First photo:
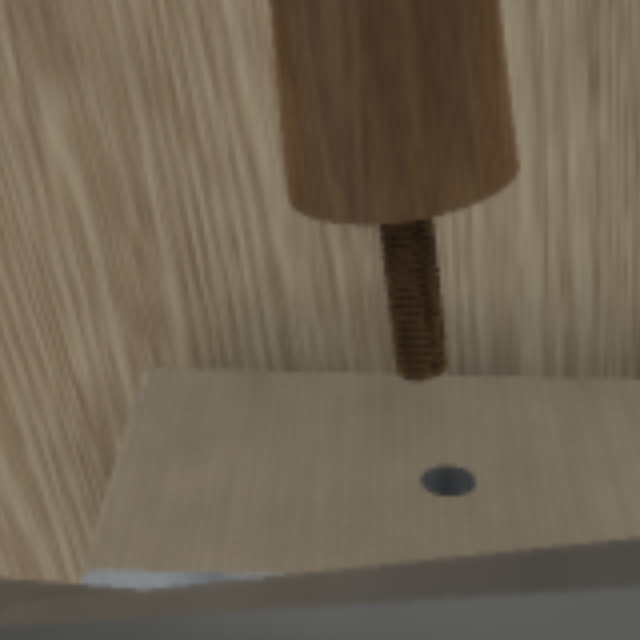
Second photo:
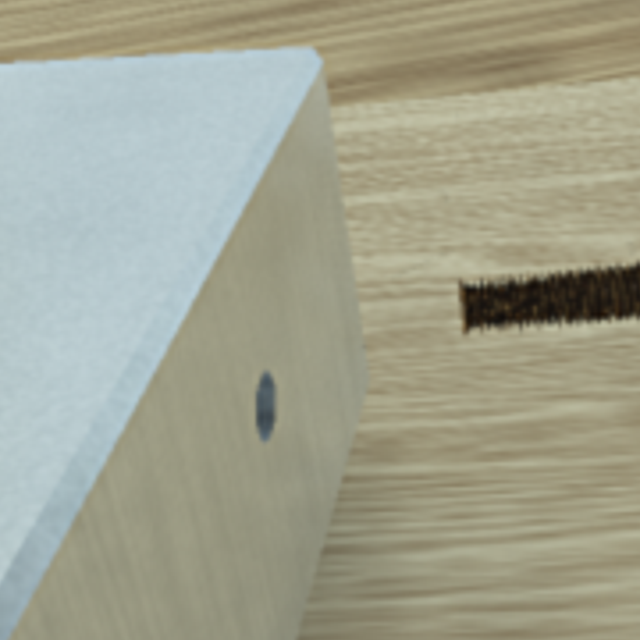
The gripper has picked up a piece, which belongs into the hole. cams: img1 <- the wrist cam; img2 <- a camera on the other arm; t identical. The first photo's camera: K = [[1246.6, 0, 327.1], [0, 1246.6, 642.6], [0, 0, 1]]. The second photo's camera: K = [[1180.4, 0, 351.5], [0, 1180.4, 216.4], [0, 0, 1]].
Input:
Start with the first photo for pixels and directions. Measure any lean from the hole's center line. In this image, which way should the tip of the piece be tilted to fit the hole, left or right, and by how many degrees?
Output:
Left, 8.6 degrees
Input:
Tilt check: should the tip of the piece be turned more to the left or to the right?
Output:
left
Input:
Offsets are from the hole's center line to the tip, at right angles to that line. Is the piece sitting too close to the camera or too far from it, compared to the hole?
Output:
Too close
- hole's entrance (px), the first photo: (448, 480)
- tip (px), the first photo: (422, 369)
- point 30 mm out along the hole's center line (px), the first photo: (466, 255)
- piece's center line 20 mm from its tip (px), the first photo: (403, 194)
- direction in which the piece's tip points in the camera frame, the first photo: [0.14, 0.76, 0.64]
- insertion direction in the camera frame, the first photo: [-0.01, 0.77, 0.64]
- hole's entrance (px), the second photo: (266, 406)
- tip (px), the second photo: (460, 307)
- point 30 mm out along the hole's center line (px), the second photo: (560, 411)
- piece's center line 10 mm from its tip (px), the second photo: (561, 298)
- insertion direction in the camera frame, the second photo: [-0.97, 0.02, 0.22]
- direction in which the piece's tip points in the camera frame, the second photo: [-0.99, 0.10, 0.10]
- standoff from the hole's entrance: 20 mm
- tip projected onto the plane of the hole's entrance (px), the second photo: (263, 307)
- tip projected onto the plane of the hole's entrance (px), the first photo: (413, 520)
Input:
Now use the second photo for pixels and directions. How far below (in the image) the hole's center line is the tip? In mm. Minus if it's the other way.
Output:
-10
